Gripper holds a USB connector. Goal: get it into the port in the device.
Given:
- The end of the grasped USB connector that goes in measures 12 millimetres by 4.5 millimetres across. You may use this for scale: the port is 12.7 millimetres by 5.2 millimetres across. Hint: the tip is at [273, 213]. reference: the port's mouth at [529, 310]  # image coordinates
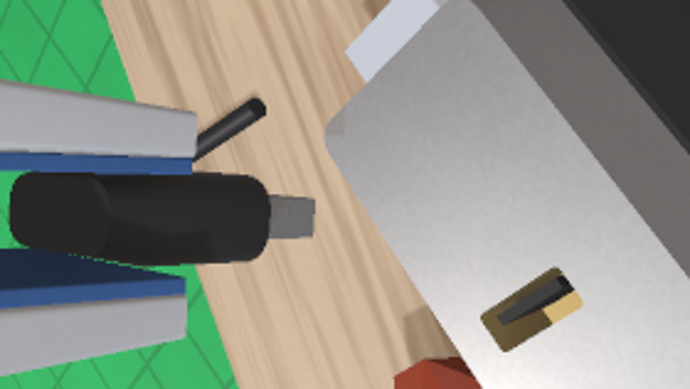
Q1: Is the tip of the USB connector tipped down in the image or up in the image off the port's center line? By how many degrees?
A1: down, 8 degrees
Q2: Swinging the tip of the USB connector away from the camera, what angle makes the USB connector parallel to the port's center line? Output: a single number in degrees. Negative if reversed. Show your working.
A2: Tip at [273, 213]
30 mm back along its center line: [81, 213]
If it were straight, that would be at [65, 268]
The difference has a component of 27.5 px towards the camera
At about 5.78 px/mm, that's 27.5 / 5.78 = 4.8 mm
Its tail end leans asin(4.8 / 30) = 9° that way, so its tip points away from the camera
=> -9
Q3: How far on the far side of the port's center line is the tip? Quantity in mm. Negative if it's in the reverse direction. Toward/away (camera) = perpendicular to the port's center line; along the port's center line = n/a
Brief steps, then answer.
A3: Tip at [273, 213], port at [529, 310]
Gap along the axis ≈ 20.7 mm
Pushed straight in, it lands at [383, 184]
Its miss has a component of 87.7 px away from the camera
Scale that way ≈ 6.88 px/mm
Offset = 87.7 / 6.88 = 12.7 mm
=> 12.7
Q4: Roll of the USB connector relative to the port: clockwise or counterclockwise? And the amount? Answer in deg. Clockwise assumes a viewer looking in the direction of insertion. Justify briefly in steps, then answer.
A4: Across its tip, its midline runs from [272, 232] to [274, 194]
Matched to the port, that would run from [281, 229] to [264, 197]
So it's rolled about 38° clockwise
=> clockwise, 38 degrees
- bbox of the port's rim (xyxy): [478, 264, 585, 354]
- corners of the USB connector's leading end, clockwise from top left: [234, 190], [317, 198], [314, 238], [232, 227]
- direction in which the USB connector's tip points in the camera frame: [0.74, 0.02, 0.67]
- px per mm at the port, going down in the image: 8.9
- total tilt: 12 degrees
